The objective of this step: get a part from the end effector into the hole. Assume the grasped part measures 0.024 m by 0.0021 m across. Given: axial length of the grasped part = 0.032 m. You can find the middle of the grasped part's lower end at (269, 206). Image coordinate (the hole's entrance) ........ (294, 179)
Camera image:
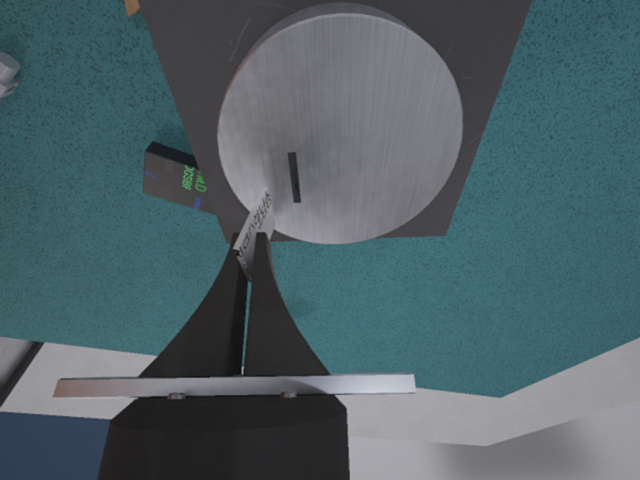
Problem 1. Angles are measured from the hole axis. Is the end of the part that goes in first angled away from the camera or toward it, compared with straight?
toward
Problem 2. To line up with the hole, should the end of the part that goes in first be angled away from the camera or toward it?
away
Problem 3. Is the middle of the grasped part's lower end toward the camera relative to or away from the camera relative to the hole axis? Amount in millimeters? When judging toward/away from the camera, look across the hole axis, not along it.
away, 12.8 mm
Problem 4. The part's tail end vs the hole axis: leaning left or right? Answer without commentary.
left
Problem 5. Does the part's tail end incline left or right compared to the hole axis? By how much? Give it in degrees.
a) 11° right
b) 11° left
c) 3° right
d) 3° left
b
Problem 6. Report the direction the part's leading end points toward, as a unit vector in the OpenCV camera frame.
[0.21, -0.79, 0.58]
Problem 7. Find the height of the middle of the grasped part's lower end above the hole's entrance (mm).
4.7 mm
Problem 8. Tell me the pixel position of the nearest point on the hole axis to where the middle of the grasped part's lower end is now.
(294, 185)
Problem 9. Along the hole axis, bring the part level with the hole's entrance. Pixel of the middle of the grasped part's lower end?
(270, 199)
